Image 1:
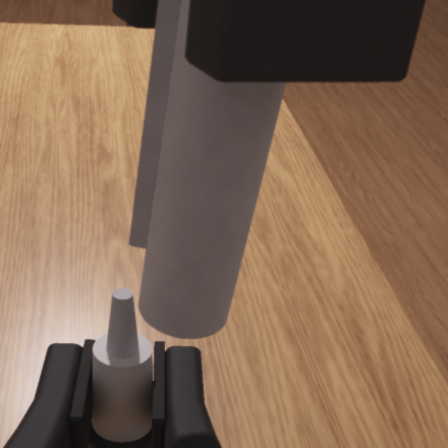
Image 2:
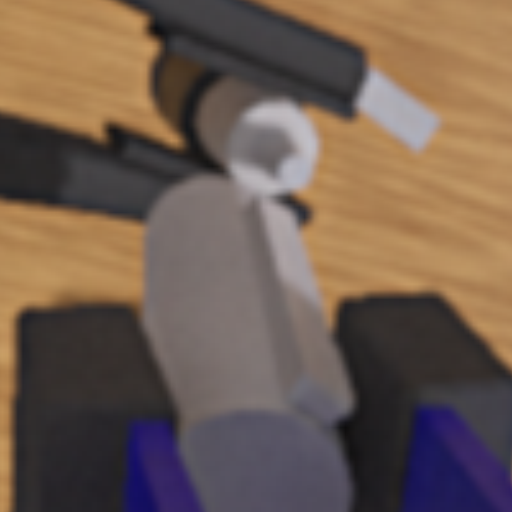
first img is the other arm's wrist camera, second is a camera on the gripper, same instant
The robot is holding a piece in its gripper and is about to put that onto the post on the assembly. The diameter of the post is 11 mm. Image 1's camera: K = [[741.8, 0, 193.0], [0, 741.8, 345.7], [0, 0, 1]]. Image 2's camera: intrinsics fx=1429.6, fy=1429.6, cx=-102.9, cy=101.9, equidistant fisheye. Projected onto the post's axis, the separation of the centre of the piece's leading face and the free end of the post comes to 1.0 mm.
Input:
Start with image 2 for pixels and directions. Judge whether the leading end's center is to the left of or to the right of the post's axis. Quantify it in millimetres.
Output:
Left, 8.5 mm

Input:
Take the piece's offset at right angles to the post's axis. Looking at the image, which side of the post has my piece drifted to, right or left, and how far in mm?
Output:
Left, 8.5 mm

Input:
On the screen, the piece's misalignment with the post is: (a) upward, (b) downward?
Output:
(b) downward

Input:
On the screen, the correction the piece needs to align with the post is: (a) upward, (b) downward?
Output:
(a) upward

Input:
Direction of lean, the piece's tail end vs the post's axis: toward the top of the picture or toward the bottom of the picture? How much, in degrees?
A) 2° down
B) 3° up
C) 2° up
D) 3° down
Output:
D

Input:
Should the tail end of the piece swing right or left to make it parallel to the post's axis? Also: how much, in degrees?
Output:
Right, 7°

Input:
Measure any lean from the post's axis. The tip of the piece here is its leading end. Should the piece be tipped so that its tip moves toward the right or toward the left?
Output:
Its tip should move toward the left.
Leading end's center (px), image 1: (183, 310)
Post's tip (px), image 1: (122, 293)
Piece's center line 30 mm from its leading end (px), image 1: (218, 127)
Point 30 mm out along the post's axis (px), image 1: (122, 105)
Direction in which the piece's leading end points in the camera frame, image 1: [-0.16, 0.73, 0.66]
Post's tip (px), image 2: (295, 172)
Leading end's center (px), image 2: (211, 241)
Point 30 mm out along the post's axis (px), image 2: (379, 258)
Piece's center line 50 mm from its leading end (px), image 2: (246, 486)
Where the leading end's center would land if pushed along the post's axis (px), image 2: (209, 238)
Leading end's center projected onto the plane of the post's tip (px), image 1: (182, 315)
